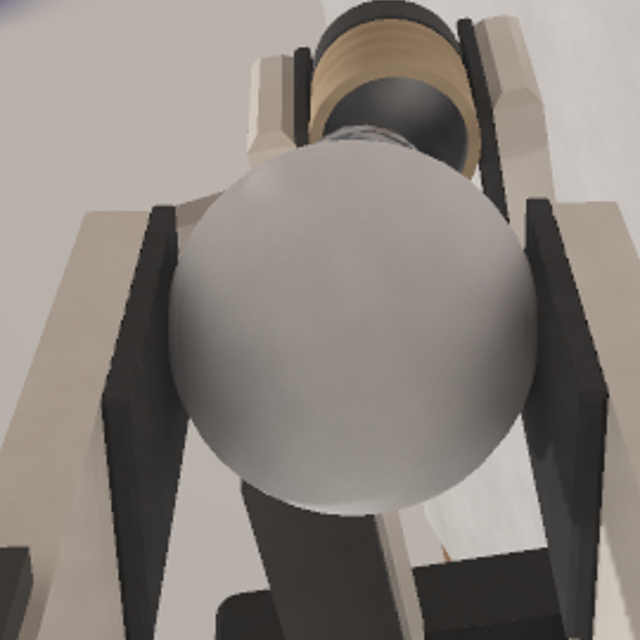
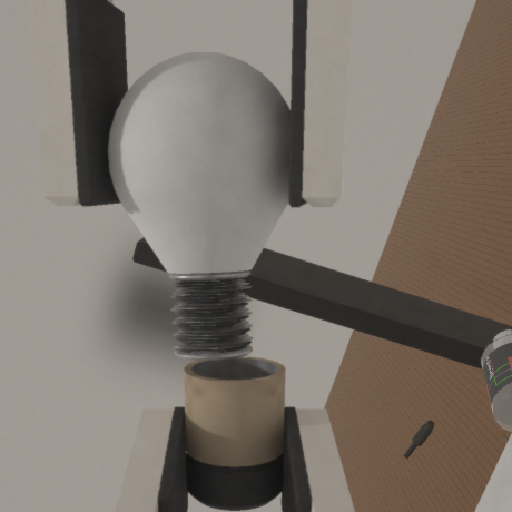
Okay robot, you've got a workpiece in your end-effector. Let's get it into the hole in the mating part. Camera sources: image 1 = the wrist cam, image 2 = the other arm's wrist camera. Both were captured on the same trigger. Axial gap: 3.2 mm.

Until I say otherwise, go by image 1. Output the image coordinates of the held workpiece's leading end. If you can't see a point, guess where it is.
[365, 185]

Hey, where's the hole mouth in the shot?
[394, 146]

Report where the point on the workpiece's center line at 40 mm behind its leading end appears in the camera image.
[348, 372]

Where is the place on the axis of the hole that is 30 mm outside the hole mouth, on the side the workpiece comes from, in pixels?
[407, 283]

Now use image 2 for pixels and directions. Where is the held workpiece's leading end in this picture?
[213, 353]

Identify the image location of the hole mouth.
[234, 368]

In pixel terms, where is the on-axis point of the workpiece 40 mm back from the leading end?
[202, 104]

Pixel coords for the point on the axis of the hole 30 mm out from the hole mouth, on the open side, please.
[234, 190]

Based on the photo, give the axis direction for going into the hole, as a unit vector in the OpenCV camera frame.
[0.00, 0.96, 0.30]

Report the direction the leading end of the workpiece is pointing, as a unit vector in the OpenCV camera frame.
[0.04, 0.97, 0.23]

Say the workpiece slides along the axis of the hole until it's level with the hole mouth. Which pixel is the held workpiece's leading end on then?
[213, 371]

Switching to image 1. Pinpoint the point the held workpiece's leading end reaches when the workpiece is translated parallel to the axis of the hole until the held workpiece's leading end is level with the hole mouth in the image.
[364, 172]

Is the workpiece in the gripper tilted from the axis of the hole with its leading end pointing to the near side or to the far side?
far side

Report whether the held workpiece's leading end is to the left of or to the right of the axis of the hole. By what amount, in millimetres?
left, 3 mm

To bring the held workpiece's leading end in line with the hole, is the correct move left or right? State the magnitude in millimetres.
right, 3 mm

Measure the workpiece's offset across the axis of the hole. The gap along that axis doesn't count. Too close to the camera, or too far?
Too far.

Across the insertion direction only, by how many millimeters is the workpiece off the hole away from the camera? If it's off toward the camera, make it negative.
+3 mm

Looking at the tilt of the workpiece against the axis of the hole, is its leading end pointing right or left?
right
